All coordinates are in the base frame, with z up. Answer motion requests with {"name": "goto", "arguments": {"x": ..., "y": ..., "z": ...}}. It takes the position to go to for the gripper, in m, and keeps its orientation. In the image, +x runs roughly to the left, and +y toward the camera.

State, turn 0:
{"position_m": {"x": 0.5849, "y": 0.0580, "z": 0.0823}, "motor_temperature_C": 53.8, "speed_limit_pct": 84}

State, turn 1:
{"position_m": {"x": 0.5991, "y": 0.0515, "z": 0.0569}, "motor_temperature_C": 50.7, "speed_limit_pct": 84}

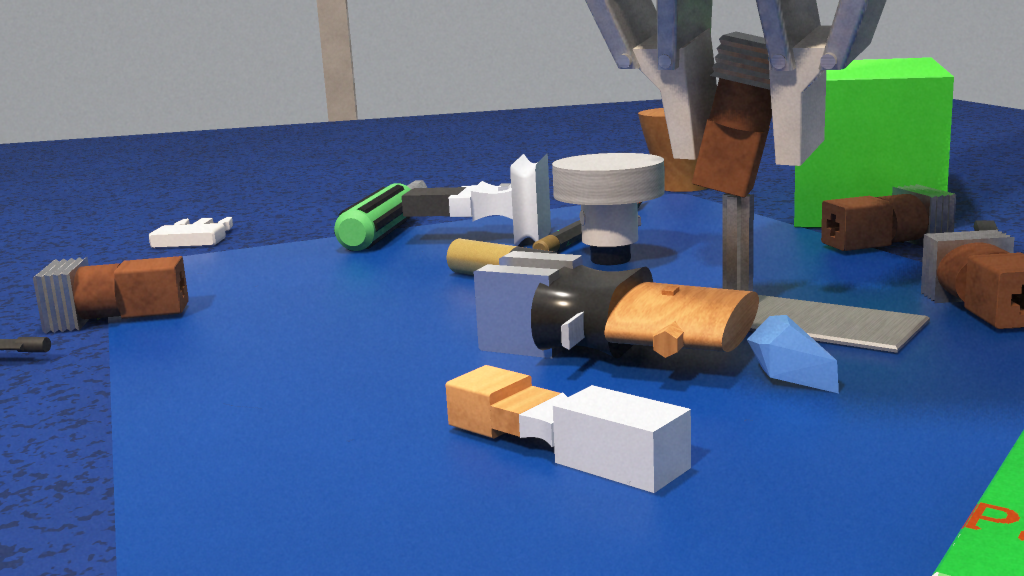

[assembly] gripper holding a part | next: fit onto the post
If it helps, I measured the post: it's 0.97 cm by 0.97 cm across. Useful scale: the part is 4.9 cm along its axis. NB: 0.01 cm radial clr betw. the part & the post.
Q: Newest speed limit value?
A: 84%
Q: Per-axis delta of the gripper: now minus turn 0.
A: {"x": 0.0142, "y": -0.0065, "z": -0.0254}
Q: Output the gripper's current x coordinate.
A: 0.5991
